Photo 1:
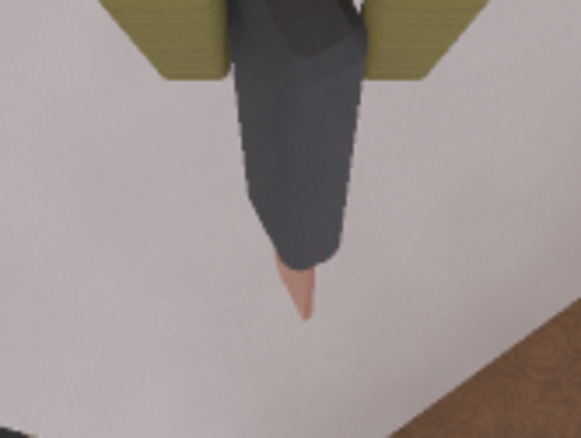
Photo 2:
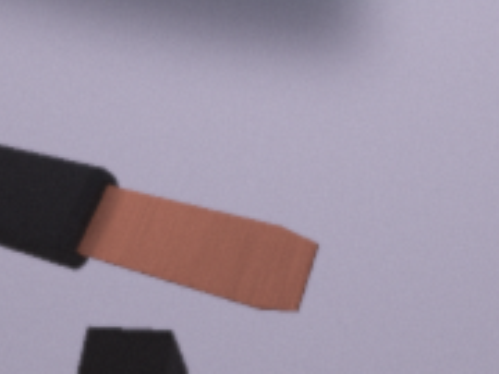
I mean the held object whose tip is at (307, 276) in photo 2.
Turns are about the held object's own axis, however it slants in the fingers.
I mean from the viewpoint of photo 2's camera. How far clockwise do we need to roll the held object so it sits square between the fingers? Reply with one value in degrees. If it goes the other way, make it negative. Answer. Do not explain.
-27
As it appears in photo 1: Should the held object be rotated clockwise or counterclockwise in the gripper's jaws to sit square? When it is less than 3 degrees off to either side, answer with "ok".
Clockwise
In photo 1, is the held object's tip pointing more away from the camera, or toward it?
Away
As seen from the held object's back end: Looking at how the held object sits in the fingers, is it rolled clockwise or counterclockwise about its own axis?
Counterclockwise
